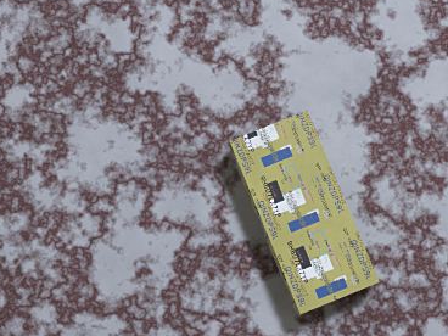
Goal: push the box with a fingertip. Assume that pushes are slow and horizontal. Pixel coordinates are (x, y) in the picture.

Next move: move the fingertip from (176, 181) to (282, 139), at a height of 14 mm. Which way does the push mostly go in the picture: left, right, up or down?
right

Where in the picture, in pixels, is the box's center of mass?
(302, 213)

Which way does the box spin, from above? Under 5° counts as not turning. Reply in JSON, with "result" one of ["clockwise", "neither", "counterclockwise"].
{"result": "clockwise"}
